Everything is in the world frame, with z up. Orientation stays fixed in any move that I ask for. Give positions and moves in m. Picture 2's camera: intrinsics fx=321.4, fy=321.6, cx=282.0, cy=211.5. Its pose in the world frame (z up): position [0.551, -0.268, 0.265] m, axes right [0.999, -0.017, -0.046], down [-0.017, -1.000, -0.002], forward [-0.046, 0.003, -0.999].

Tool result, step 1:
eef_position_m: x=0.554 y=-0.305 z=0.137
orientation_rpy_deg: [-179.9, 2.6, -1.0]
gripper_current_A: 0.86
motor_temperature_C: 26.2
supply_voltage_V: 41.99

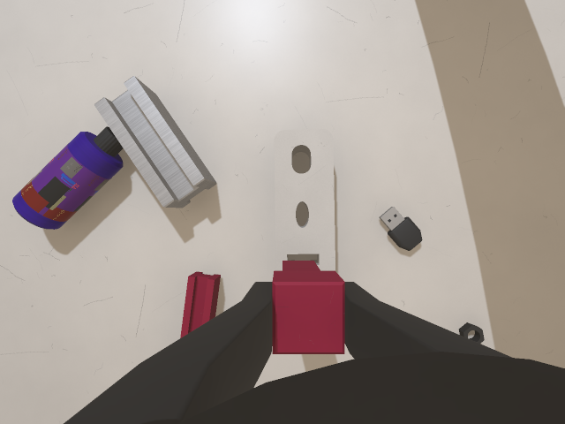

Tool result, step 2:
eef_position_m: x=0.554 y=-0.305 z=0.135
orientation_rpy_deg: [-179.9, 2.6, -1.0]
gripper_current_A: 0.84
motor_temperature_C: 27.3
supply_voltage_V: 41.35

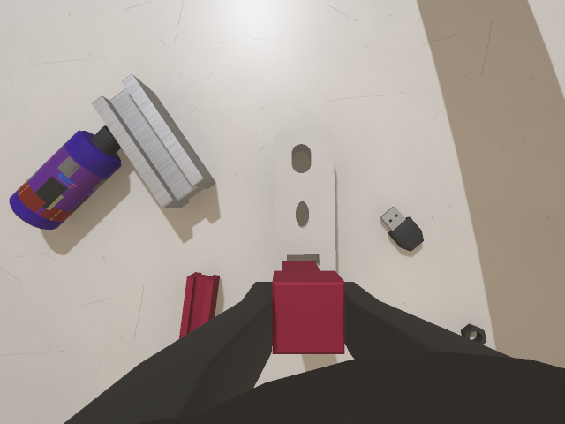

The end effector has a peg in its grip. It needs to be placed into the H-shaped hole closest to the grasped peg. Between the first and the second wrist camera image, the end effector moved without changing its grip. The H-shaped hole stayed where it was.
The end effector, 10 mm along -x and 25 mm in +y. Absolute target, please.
x=0.544 y=-0.280 z=0.135

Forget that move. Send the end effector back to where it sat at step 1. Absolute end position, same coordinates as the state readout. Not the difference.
x=0.554 y=-0.305 z=0.137
